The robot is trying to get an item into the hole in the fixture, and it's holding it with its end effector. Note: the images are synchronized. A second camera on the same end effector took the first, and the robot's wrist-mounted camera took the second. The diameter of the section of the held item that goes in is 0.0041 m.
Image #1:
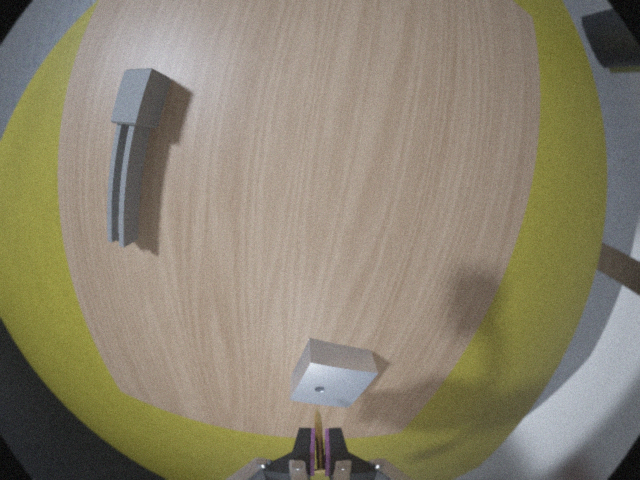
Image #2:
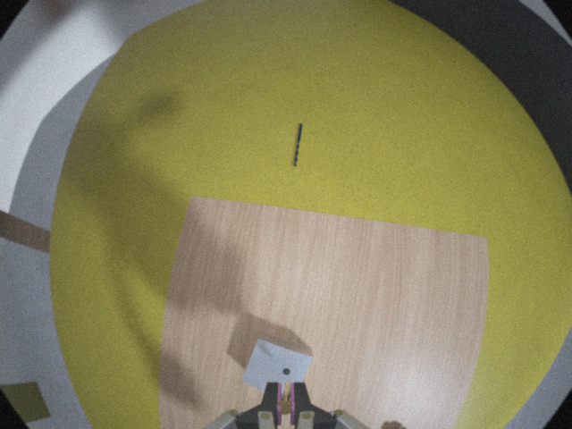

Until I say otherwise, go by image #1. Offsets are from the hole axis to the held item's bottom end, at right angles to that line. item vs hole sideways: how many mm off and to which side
2.4 mm, left
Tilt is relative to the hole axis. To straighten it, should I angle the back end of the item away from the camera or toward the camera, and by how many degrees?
Toward the camera, 4 degrees
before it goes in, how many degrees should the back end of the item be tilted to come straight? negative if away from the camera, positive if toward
+4°
